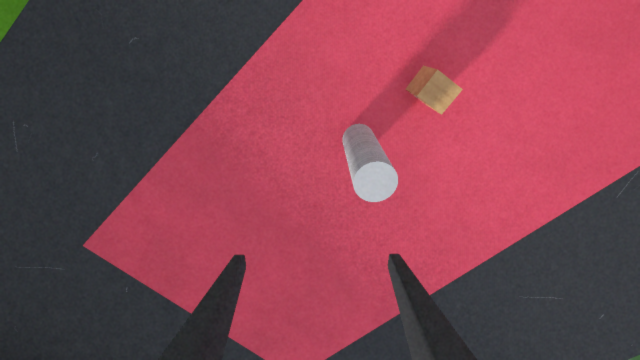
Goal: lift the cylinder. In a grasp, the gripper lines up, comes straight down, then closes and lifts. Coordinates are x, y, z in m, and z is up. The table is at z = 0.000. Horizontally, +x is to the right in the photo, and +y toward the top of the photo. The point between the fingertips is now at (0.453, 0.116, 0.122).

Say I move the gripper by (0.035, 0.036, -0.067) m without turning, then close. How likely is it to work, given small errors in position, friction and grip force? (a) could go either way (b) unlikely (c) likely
a

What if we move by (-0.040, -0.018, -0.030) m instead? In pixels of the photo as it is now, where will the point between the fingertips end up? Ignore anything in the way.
(249, 250)

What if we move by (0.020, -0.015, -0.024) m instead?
(351, 252)

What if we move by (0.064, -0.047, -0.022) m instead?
(420, 295)

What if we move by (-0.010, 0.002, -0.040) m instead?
(299, 213)
